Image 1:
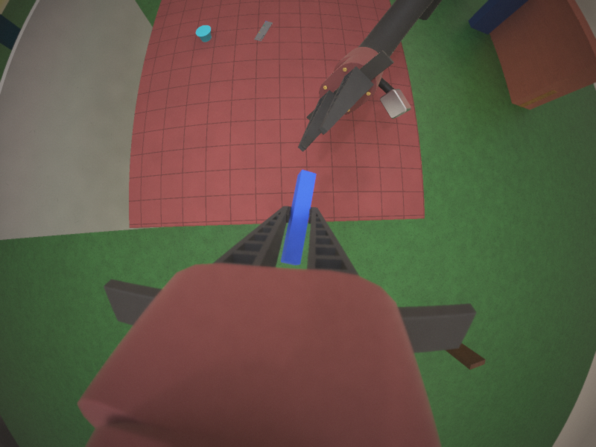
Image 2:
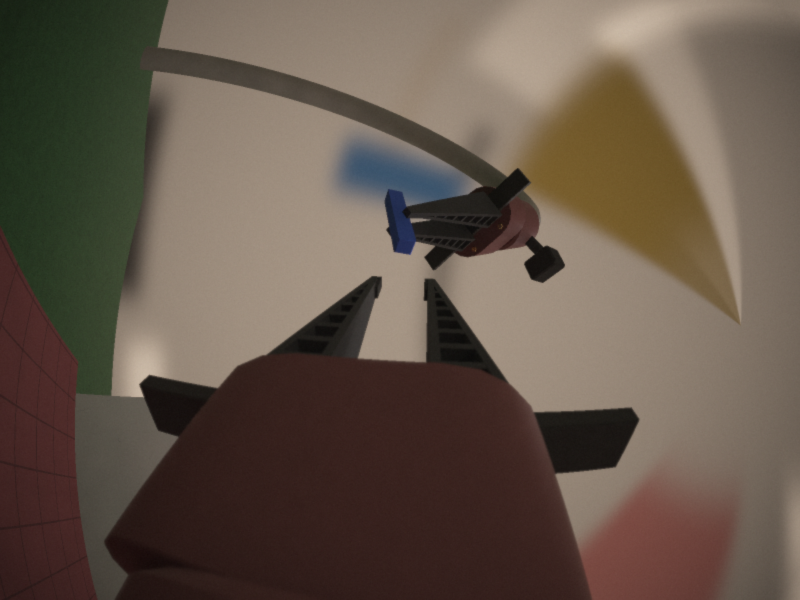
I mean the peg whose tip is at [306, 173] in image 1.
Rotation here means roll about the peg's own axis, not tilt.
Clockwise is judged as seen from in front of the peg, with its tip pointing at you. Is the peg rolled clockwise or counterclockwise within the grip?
counterclockwise
